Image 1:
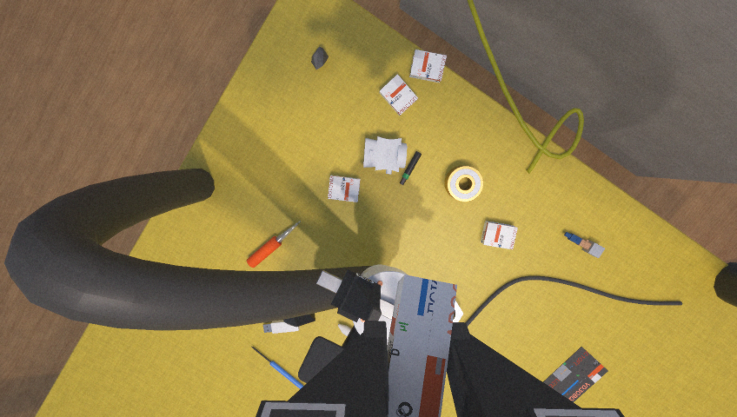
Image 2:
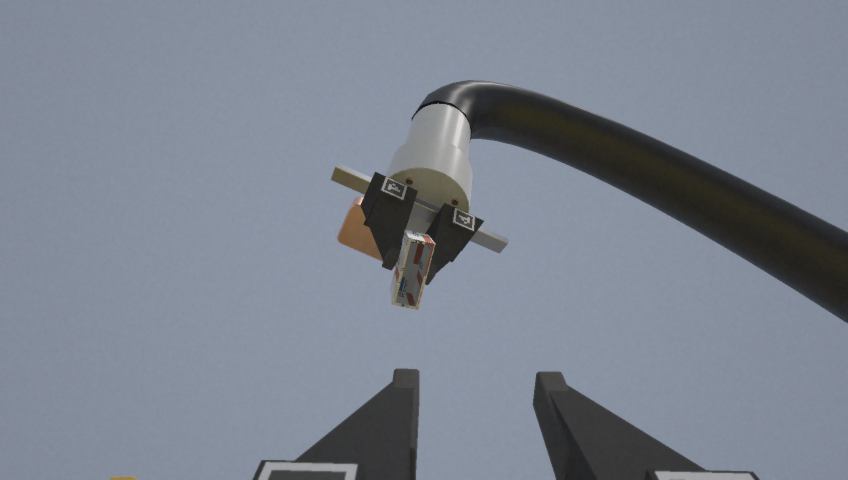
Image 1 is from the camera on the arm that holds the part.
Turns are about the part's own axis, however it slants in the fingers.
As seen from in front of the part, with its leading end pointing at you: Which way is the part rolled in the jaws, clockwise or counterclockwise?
counterclockwise
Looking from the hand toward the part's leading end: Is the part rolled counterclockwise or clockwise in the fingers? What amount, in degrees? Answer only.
10 deg clockwise
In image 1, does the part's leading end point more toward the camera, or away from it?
away
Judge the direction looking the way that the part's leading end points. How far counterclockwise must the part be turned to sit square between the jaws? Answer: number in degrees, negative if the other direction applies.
+10
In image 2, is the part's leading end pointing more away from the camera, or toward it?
toward
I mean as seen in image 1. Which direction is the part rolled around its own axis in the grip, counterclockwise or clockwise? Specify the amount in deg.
10 deg clockwise
